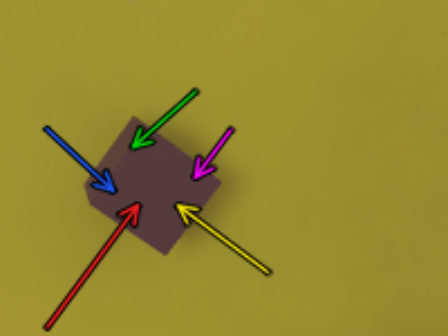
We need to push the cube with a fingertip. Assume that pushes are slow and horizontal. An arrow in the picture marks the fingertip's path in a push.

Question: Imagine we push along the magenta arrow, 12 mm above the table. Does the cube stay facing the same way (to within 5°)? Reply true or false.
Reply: false
